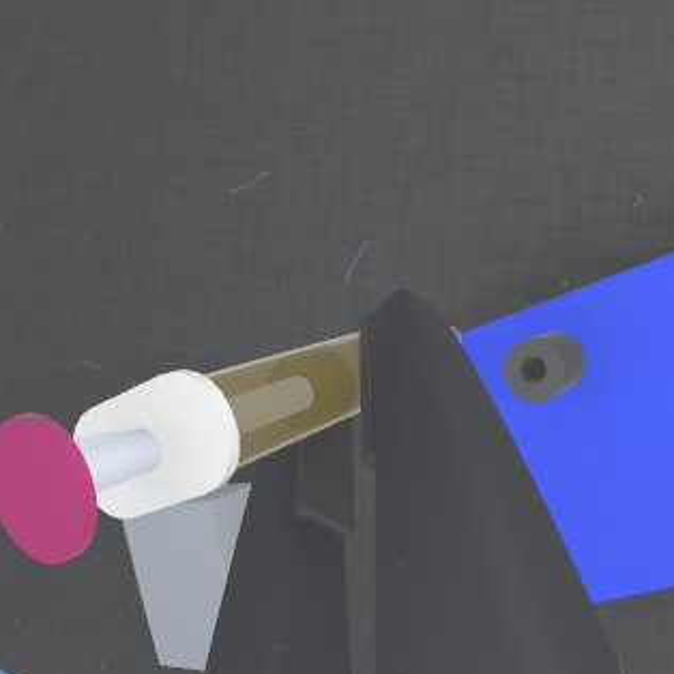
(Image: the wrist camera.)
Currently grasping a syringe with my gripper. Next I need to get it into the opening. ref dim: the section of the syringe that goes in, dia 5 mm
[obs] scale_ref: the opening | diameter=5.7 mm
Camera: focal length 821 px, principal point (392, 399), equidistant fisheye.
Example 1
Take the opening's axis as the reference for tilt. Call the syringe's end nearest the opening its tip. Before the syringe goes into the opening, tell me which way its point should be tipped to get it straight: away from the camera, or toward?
Toward
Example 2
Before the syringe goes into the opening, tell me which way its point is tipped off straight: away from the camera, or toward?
Away
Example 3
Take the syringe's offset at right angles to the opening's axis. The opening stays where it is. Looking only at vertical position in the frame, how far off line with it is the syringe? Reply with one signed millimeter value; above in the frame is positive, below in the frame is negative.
+11 mm
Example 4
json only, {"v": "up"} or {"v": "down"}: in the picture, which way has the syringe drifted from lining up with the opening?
{"v": "up"}
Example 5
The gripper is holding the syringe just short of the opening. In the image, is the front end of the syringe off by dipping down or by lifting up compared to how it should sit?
up
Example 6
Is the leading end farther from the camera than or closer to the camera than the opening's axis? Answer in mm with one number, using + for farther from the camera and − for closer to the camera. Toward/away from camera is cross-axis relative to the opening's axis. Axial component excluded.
7
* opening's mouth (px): (533, 370)
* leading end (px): (451, 337)
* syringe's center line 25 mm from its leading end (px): (395, 357)
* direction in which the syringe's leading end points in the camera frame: [0.43, -0.20, 0.88]
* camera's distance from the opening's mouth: 16.9 cm
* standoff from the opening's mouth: 19 mm
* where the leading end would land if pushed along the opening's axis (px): (489, 328)
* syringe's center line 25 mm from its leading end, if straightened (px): (385, 352)
